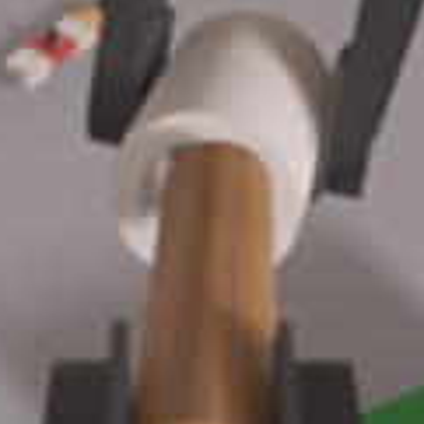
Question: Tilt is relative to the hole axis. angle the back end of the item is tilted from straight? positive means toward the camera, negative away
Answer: +5°
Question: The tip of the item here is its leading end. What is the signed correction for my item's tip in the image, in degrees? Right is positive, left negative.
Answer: 8°
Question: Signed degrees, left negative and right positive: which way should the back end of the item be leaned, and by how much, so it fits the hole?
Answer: -8°
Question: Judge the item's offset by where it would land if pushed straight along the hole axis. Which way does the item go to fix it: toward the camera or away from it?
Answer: Away from the camera, 4.6 mm.
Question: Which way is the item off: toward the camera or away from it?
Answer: Toward the camera, 4.6 mm.
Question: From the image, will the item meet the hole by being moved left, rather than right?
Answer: Yes
